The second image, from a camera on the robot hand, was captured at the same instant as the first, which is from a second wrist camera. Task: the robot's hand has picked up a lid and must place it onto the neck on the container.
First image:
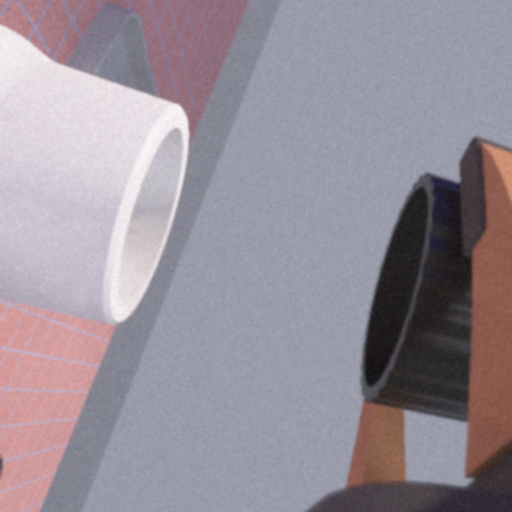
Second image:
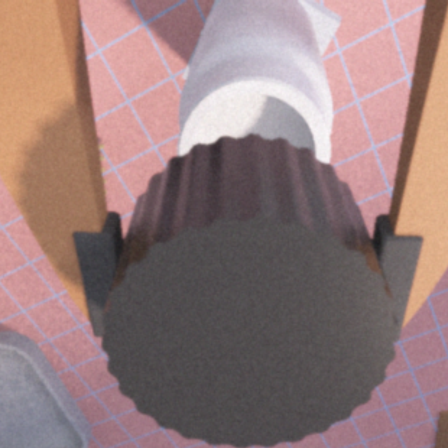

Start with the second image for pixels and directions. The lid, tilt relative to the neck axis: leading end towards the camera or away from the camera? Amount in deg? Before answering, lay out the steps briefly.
Leading end at [245, 250]
30 mm back along its center line: [249, 345]
If it were straight, that would be at [239, 348]
The difference has a component of 3.0 px towards the camera
At about 4.74 px/mm, that's 3.0 / 4.74 = 0.6 mm
Its back end leans asin(0.6 / 30) = 1° that way, so its leading end points away from the camera
Answer: away, 1°

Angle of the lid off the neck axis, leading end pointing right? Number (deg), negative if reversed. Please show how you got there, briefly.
Leading end at [245, 250]
30 mm back along its center line: [249, 345]
If it were straight, that would be at [239, 348]
The difference has a component of 9.1 px right
At about 6.24 px/mm, that's 9.1 / 6.24 = 1.5 mm
Its back end leans asin(1.5 / 30) = 3° that way, so its leading end points left
Answer: -3

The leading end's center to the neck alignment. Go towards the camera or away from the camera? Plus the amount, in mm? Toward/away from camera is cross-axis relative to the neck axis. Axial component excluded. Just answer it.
towards, 0.2 mm

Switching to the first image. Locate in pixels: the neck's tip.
[153, 216]

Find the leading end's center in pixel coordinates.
[393, 285]

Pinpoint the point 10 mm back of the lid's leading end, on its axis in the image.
[439, 297]

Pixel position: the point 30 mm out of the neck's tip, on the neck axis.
[320, 263]

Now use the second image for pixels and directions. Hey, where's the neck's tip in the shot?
[253, 158]

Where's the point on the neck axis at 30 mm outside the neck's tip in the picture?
[250, 214]

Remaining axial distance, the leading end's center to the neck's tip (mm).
44.9 mm

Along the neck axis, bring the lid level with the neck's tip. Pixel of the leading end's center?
[250, 159]

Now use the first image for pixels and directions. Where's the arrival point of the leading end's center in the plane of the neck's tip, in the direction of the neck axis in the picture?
[154, 218]

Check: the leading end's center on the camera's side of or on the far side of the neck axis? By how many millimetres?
far side, 0.6 mm

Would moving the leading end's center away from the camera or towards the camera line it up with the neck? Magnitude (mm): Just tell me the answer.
towards, 0.6 mm
